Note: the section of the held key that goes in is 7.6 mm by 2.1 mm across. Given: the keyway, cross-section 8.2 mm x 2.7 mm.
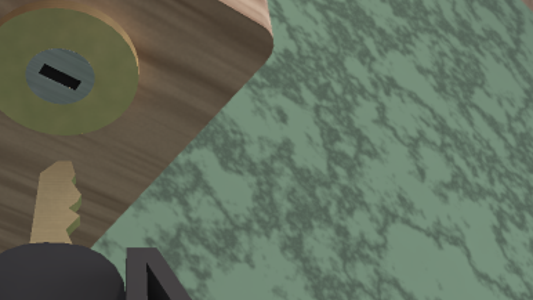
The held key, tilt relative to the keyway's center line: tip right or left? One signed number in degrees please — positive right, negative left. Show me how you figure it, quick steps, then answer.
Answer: Tip at (64, 165)
20 mm back along its center line: (53, 258)
If it were straight, that would be at (57, 260)
The difference has a component of 4.3 px left
At about 6.57 px/mm, that's 4.3 / 6.57 = 0.7 mm
Its rear end leans asin(0.7 / 20) = 2° that way, so its tip points right
So: 2
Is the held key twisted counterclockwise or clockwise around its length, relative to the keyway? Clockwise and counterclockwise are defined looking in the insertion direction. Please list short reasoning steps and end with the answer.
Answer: Across its tip, its midline runs from (58, 165) to (71, 165)
Matched to the keyway, that would run from (58, 162) to (70, 168)
So it's rolled about 31° counterclockwise
So: Counterclockwise
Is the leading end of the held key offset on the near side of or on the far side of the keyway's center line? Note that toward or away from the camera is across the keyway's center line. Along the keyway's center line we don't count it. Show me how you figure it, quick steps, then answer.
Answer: Tip at (64, 165), keyway at (60, 77)
Gap along the axis ≈ 28.5 mm
Pushed straight in, it lands at (73, 56)
Its miss has a component of 21.6 px to the near side
Scale that way ≈ 4.21 px/mm
Offset = 21.6 / 4.21 = 5.1 mm
So: Near side
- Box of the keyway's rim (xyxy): [38, 63, 81, 90]
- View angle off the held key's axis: 45°
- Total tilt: 2°
